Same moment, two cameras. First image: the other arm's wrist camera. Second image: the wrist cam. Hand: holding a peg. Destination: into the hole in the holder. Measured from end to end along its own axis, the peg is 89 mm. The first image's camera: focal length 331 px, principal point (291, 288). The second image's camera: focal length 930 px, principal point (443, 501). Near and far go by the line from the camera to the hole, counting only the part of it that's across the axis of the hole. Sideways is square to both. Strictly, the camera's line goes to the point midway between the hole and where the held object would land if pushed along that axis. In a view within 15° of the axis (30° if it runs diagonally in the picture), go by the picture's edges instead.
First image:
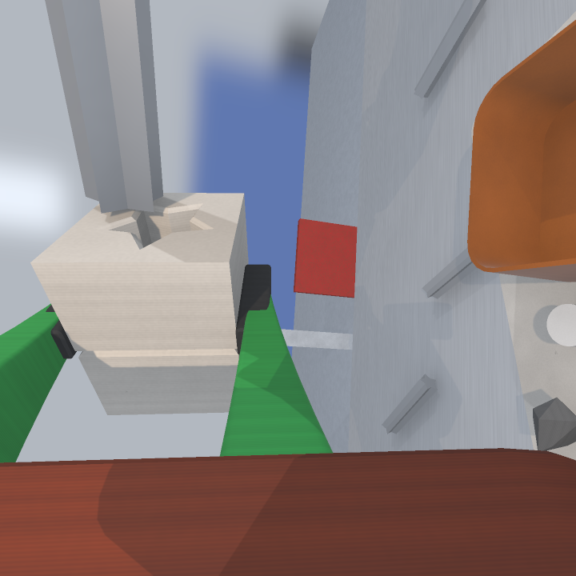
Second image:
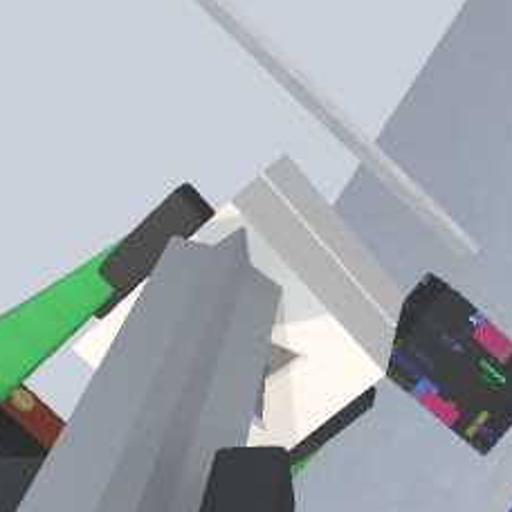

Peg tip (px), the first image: (126, 200)
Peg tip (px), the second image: (221, 277)
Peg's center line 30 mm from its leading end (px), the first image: (106, 51)
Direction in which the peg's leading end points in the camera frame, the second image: [-0.06, -0.56, 0.83]
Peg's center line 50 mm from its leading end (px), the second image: (157, 444)
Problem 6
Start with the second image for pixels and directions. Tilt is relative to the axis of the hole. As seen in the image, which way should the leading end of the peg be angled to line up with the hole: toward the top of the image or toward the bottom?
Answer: bottom
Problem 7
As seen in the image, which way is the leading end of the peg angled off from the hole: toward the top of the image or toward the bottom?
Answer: top
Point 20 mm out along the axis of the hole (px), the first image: (137, 122)
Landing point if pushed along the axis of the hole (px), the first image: (127, 204)
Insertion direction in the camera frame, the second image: [0.03, -0.48, 0.87]
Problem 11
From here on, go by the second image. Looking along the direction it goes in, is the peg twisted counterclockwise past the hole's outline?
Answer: No.
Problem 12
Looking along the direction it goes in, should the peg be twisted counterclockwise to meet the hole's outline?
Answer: Yes.
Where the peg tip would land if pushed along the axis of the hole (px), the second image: (223, 276)
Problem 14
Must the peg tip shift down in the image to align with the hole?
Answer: Yes
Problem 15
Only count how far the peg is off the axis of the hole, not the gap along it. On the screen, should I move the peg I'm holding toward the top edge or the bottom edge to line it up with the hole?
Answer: bottom
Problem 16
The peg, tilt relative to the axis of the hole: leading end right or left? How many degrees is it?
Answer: Left, 5 deg
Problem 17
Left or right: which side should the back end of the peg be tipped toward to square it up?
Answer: Left
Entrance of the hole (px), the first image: (159, 220)
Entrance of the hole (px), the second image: (229, 361)
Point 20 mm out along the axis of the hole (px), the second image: (196, 410)
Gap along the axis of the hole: 1.1 mm
